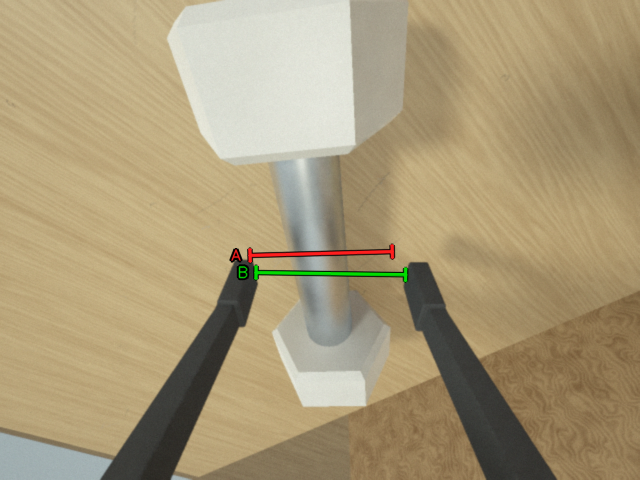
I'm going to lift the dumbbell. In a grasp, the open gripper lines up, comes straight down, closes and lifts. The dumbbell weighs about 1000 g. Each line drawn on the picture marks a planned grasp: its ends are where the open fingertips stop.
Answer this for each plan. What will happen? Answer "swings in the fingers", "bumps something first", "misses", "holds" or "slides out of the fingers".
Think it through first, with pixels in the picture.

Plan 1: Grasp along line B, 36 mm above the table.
Open fingertips: (256, 272) and (405, 274)
Way in: clear.
The fingers overlap it by 4 mm from their tips.
They meet a corner or a slope.
That's too steep for friction to hold.
Answer: slides out of the fingers
